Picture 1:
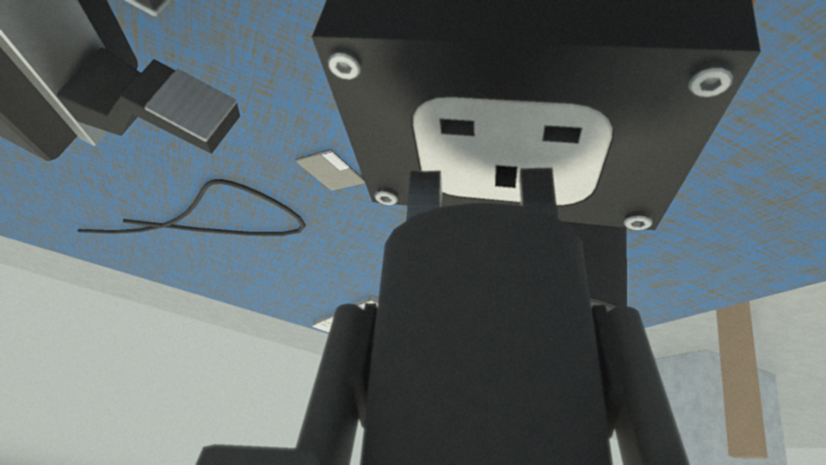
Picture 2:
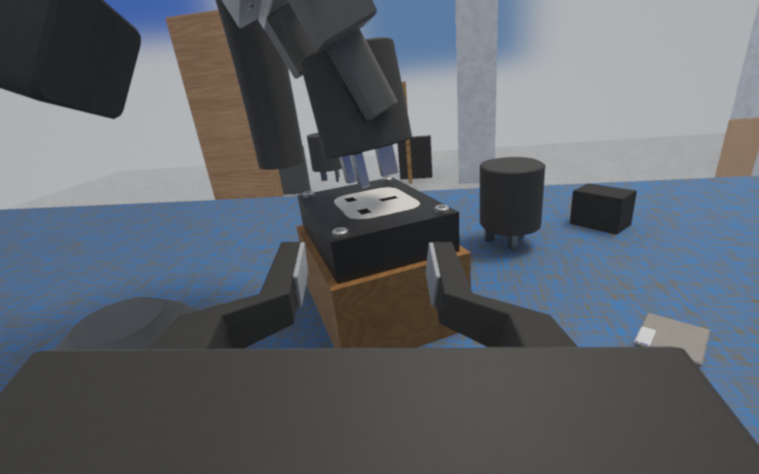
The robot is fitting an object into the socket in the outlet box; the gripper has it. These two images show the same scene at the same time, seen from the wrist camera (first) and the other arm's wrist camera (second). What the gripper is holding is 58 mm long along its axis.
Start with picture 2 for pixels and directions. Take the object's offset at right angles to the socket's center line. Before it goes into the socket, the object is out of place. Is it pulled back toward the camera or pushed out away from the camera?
Pulled back

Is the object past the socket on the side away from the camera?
No

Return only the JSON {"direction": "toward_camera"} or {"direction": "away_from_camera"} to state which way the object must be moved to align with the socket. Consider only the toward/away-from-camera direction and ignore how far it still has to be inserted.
{"direction": "away_from_camera"}

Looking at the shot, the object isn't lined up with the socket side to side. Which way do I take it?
Left

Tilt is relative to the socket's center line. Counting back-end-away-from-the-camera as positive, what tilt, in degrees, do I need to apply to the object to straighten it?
-6 degrees

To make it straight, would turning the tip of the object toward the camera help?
No

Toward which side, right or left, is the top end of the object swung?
left

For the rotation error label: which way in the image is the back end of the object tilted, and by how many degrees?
Left, 7°

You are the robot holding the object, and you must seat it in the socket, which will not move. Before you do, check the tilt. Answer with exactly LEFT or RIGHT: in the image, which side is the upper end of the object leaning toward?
LEFT
